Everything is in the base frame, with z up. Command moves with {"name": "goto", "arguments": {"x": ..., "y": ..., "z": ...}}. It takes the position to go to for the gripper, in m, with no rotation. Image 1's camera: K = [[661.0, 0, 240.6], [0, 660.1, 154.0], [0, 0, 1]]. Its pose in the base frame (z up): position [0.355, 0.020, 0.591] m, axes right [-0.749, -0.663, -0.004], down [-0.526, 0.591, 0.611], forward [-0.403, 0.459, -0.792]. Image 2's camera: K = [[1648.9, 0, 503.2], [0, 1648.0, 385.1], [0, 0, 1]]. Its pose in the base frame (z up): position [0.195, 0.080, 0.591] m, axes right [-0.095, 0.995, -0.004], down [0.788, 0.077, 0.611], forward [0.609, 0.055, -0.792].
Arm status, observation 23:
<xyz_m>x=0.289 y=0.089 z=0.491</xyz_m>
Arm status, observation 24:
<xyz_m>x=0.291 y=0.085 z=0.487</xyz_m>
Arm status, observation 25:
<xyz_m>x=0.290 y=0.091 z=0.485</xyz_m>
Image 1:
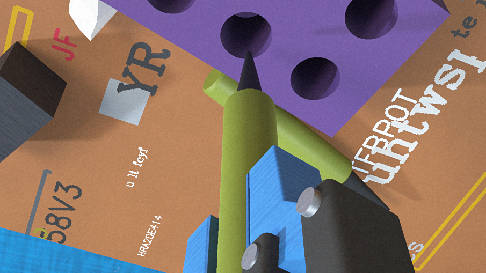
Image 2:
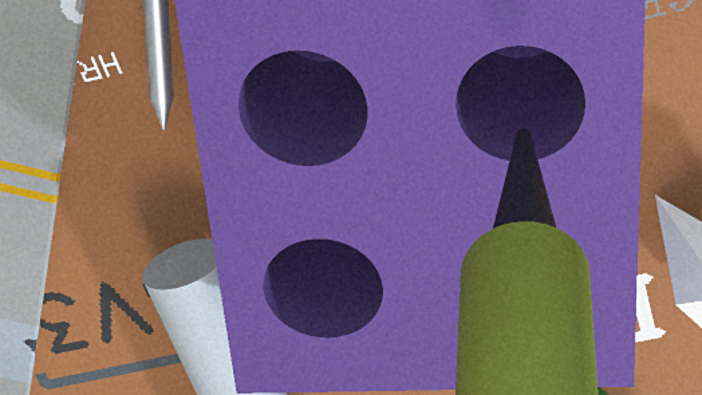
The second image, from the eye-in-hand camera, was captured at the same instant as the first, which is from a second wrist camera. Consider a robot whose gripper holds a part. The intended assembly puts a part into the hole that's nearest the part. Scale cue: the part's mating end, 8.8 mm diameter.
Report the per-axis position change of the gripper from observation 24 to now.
x=-0.001 y=0.006 z=-0.002

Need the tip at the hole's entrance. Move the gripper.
{"name": "goto", "arguments": {"x": 0.291, "y": 0.091, "z": 0.475}}
